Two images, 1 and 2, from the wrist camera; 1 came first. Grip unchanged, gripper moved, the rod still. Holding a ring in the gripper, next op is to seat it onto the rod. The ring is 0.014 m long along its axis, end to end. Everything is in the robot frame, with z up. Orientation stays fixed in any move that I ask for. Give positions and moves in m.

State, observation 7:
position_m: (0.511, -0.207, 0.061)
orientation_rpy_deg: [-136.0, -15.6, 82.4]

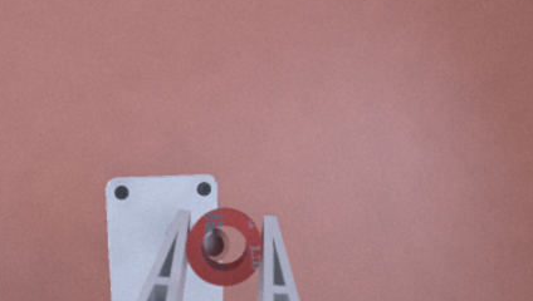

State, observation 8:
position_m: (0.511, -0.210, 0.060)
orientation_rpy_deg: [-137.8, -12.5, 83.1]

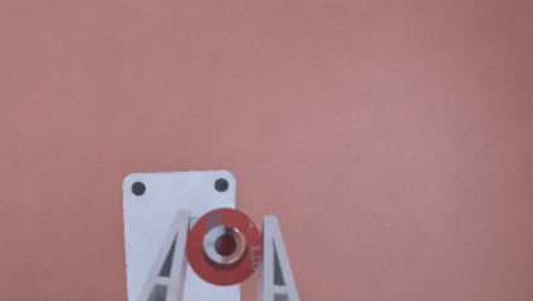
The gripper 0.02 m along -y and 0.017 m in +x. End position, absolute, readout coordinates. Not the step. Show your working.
Now at (0.511, -0.210, 0.060)
Move by (0.017, -0.020, 0.000)
x: 0.511 + 0.017 = 0.528
y: -0.210 - 0.020 = -0.230
z: 0.060 + 0.000 = 0.060
Final answer: (0.528, -0.230, 0.060)

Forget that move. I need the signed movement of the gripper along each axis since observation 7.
(0.000, -0.003, -0.001)

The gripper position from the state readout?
(0.511, -0.210, 0.060)

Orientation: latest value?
[-137.8, -12.5, 83.1]
